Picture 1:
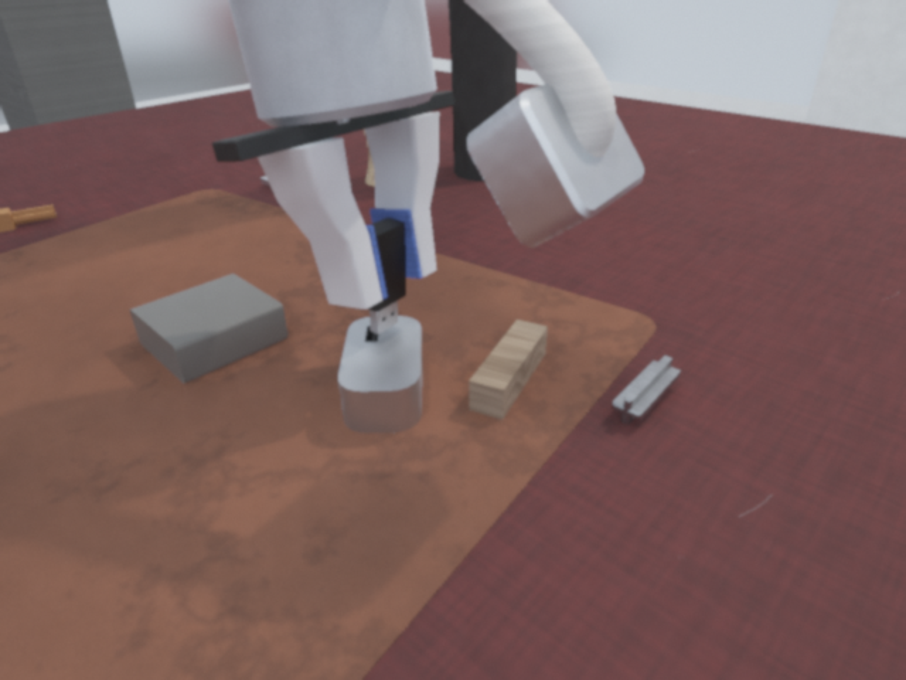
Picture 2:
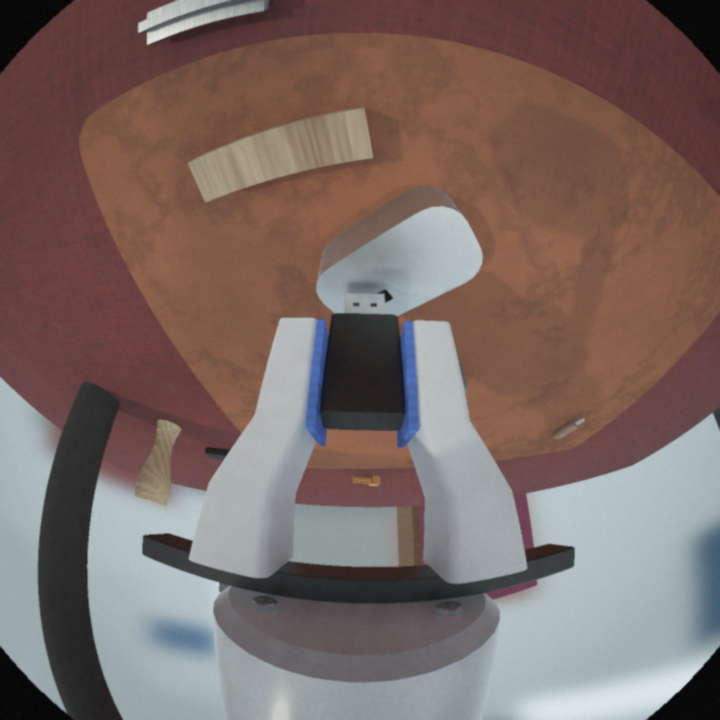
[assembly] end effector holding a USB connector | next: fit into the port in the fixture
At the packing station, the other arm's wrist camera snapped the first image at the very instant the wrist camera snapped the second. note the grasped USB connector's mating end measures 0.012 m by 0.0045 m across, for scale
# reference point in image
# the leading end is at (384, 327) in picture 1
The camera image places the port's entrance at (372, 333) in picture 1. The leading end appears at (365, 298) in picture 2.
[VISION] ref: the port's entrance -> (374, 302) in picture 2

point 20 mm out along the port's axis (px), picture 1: (368, 289)
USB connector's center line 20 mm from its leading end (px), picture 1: (382, 282)
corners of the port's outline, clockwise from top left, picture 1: (367, 325), (379, 325), (377, 341), (364, 342)
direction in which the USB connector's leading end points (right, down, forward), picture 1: [-0.03, 0.85, 0.53]
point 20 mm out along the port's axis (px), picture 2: (376, 347)
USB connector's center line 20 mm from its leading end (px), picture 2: (364, 345)
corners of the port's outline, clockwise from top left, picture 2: (354, 306), (385, 288), (394, 298), (363, 314)
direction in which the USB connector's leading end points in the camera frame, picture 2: [0.03, -0.78, 0.63]
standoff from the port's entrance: 3 mm
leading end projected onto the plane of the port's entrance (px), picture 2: (365, 292)
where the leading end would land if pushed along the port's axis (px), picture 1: (384, 333)

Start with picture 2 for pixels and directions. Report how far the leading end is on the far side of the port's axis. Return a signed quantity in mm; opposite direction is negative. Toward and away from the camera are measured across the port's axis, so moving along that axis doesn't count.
-4

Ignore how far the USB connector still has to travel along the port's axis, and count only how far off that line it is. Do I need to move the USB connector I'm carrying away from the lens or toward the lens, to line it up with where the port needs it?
I need to move it away from the lens.

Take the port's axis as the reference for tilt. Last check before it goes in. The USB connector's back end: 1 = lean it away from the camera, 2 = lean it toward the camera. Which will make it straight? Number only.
1

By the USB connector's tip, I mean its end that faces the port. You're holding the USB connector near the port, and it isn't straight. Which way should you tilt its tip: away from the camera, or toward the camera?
toward

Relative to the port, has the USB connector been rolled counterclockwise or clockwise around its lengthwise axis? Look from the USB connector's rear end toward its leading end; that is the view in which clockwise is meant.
clockwise

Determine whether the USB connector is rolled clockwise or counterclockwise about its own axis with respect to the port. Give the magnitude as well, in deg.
37° clockwise

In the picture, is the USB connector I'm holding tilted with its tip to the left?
No

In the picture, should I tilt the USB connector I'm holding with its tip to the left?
Yes
